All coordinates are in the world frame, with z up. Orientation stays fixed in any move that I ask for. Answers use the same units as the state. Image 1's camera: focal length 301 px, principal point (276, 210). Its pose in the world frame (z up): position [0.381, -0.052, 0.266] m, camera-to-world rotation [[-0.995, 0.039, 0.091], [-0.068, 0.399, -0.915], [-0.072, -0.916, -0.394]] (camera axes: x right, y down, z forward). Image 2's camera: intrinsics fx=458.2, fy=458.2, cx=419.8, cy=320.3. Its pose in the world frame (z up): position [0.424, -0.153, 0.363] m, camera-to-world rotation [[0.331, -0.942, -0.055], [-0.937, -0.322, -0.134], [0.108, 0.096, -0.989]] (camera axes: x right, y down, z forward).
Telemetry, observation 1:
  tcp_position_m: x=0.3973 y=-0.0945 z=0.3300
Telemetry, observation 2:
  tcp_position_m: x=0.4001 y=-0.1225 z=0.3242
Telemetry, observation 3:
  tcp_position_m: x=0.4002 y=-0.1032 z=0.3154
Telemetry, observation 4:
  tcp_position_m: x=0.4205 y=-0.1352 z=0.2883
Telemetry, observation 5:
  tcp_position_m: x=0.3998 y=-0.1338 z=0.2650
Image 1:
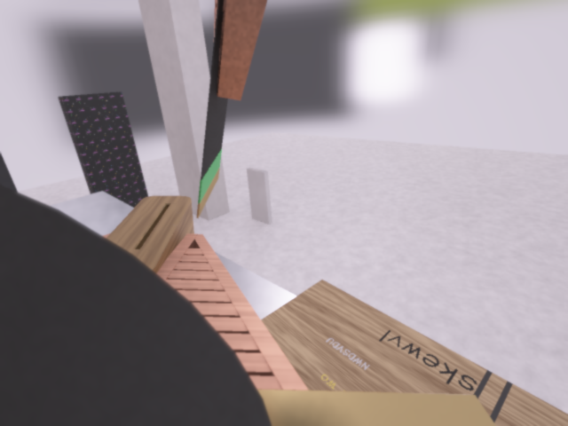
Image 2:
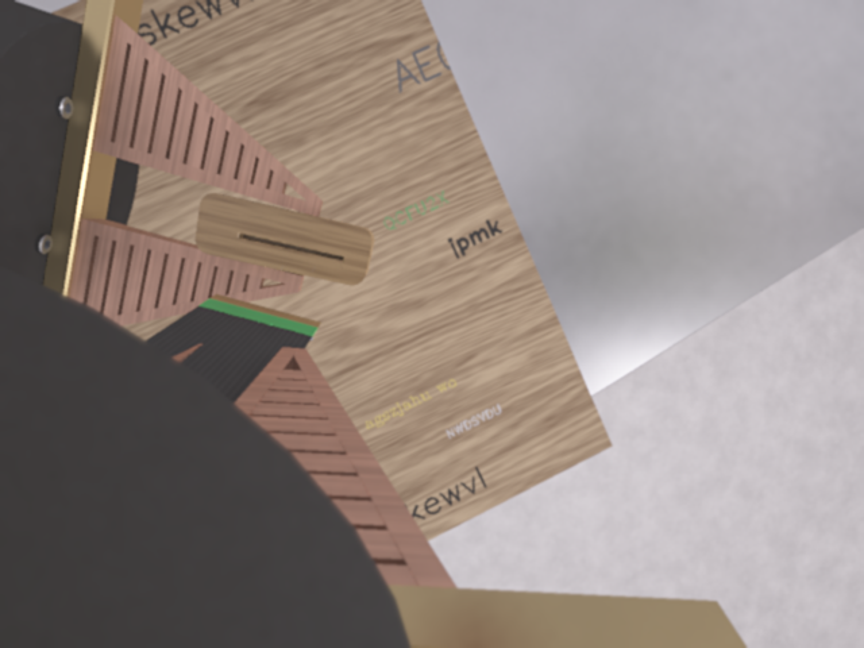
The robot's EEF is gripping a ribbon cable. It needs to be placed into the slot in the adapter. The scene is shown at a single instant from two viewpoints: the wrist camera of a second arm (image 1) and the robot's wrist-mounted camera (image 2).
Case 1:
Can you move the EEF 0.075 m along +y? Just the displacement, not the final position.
x=0.0000 y=0.0750 z=0.0000

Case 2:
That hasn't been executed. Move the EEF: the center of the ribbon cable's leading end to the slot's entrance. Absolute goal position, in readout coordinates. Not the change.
x=0.4172 y=-0.1329 z=0.2575
